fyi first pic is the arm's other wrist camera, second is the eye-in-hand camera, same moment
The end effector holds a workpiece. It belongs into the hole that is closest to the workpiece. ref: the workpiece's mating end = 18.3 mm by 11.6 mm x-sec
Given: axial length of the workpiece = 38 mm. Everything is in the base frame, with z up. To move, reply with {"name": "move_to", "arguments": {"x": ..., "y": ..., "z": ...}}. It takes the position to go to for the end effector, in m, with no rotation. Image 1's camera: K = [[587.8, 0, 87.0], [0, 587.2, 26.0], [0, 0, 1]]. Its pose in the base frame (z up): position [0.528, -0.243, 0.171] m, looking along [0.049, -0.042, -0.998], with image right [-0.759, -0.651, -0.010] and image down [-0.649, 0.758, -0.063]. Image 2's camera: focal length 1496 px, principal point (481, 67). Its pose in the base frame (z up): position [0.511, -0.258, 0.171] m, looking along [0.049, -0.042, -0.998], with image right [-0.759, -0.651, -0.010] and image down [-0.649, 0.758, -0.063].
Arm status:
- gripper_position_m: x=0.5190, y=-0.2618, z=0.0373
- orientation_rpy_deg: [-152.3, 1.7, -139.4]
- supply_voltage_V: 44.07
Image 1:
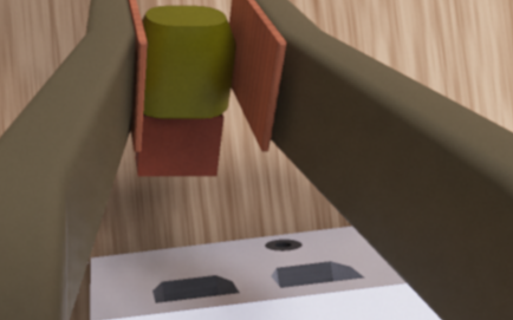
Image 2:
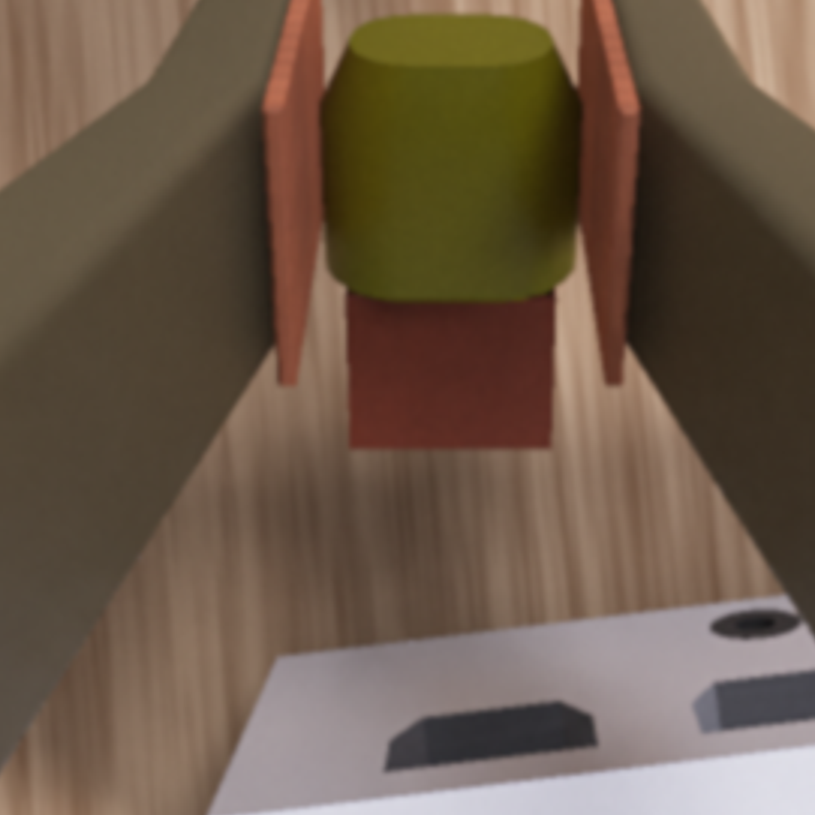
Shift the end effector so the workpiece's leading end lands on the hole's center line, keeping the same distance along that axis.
{"name": "move_to", "arguments": {"x": 0.5188, "y": -0.2621, "z": 0.0407}}
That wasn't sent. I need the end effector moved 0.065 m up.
{"name": "move_to", "arguments": {"x": 0.5190, "y": -0.2618, "z": 0.1023}}
